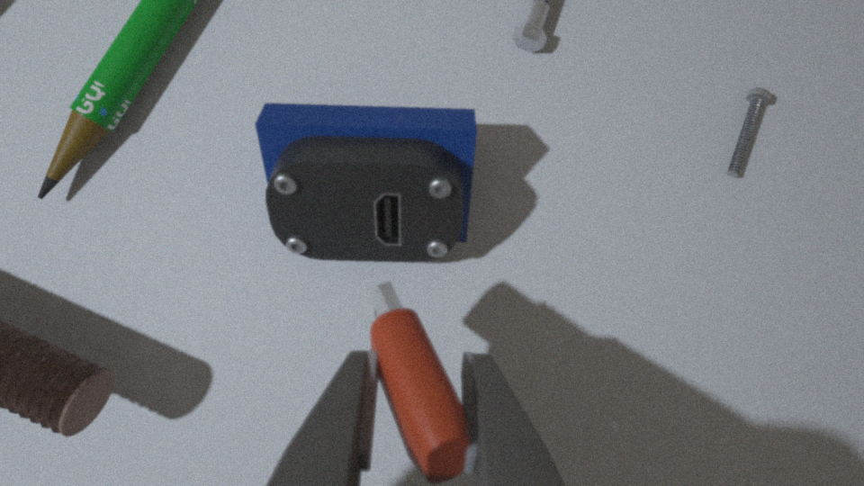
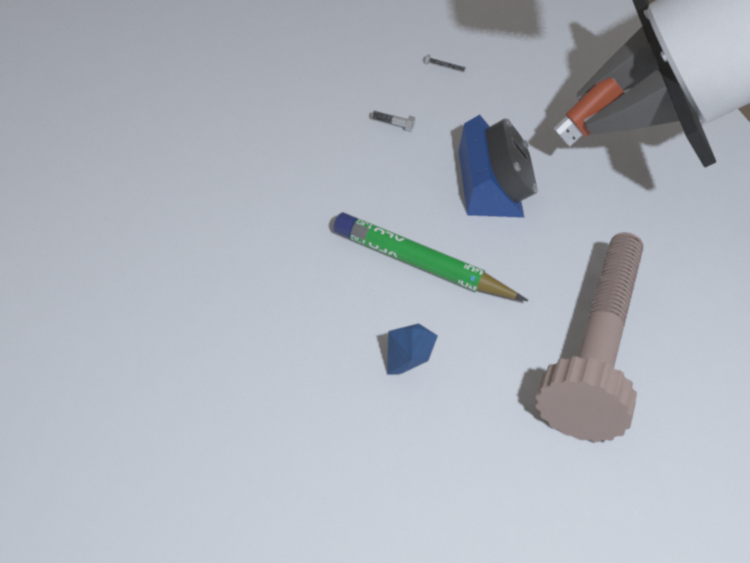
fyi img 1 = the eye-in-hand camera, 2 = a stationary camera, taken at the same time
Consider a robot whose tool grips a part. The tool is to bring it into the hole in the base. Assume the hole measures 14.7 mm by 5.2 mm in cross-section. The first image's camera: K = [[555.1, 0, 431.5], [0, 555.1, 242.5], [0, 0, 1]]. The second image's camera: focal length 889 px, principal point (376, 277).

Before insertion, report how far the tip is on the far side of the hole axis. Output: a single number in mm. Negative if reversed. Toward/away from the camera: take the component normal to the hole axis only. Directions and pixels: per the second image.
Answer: 3.9
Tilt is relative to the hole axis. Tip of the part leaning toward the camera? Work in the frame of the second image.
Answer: Yes
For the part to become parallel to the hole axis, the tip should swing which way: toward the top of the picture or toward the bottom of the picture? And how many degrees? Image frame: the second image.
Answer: Up, 16°
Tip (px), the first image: (380, 307)
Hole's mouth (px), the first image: (387, 220)
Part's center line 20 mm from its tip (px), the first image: (412, 380)
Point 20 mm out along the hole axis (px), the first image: (381, 282)
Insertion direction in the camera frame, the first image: [0.01, -0.67, 0.74]
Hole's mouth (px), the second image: (520, 150)
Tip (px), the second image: (562, 138)
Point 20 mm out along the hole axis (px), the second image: (554, 131)
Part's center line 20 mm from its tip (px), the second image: (592, 110)
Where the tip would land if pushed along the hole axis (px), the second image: (526, 157)
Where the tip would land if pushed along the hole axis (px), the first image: (387, 240)
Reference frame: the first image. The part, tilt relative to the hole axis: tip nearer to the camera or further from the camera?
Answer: Further
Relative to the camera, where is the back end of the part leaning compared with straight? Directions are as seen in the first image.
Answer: Toward the camera
